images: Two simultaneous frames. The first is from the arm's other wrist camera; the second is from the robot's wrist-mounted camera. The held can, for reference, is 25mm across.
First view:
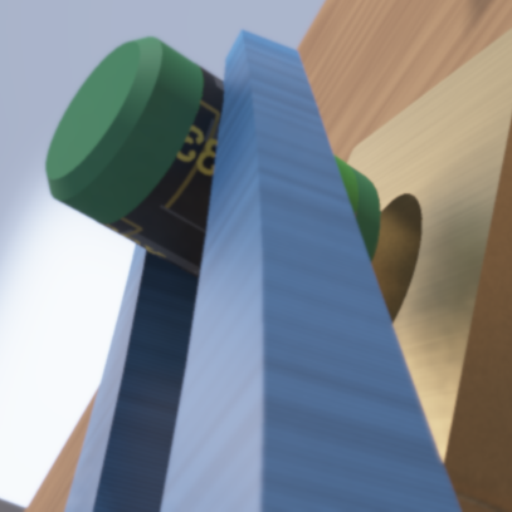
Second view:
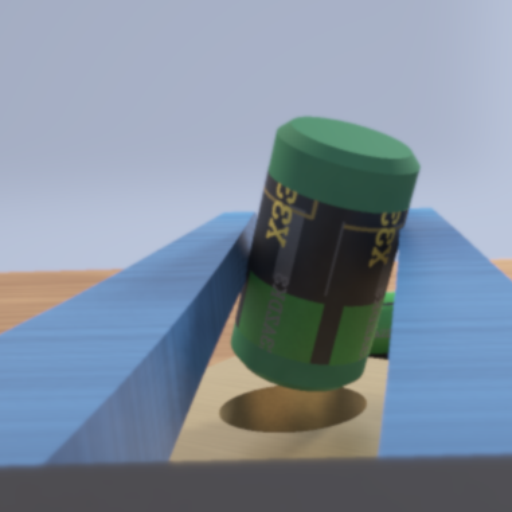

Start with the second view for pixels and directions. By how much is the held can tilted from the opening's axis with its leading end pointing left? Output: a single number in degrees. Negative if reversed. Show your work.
Leading end at (296, 362)
30 mm back along its center line: (333, 211)
If it were straight, that would be at (287, 200)
The difference has a component of 44.8 px right
At about 5.74 px/mm, that's 44.8 / 5.74 = 7.8 mm
Its tail end leans asin(7.8 / 30) = 15° that way, so its leading end points left
=> 15

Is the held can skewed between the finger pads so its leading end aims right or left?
left

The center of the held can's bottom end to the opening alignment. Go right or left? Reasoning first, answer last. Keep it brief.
Leading end at (296, 362), opening at (293, 406)
Gap along the axis ≈ 8.4 mm
Pushed straight in, it lands at (298, 406)
Its miss has a component of 4.9 px right
Scale that way ≈ 5.43 px/mm
Offset = 4.9 / 5.43 = 0.9 mm
=> left

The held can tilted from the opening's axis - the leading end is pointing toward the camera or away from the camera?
away
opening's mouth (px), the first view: (376, 276)
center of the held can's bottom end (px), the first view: (330, 251)
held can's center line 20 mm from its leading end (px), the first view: (228, 190)
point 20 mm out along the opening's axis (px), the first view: (258, 226)
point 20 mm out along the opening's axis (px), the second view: (287, 301)
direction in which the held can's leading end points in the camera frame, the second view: [-0.27, 0.90, 0.35]
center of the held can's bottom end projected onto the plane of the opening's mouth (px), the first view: (379, 273)

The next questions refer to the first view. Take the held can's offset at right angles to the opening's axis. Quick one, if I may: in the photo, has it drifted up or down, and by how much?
Up, 0.7 mm

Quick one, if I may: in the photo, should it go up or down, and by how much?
Down, 0.7 mm
